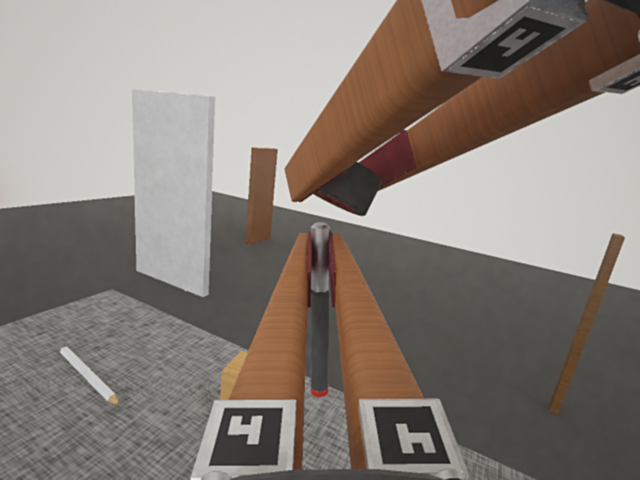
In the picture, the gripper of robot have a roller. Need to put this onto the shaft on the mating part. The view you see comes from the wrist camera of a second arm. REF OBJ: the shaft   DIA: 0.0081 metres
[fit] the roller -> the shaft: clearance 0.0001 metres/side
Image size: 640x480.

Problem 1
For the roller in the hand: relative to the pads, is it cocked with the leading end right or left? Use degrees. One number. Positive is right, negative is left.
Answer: -30.5
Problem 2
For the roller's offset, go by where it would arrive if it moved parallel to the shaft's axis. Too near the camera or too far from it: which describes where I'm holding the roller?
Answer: Too far from it.
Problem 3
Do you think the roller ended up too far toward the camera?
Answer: No
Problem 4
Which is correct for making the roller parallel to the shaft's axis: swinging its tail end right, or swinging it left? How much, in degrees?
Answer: Left, 25.7°
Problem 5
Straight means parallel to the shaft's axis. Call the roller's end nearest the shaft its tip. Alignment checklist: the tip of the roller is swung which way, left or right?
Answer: left
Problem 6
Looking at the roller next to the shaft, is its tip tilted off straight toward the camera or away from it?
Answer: Its tip is tilted off toward the camera.
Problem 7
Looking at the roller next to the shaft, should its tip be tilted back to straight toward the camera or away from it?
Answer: Its tip should be tilted back away from the camera.
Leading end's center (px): (332, 201)
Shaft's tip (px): (320, 223)
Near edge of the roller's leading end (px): (337, 198)
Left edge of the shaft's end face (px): (314, 223)
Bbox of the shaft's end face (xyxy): [314, 222, 326, 225]
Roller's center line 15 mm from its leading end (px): (346, 171)
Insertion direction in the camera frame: [-0.01, 0.96, 0.29]
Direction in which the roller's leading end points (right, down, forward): [-0.44, 0.90, 0.00]
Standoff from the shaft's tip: 9.9 mm
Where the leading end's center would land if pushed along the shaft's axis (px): (331, 222)
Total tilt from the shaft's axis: 30.5°
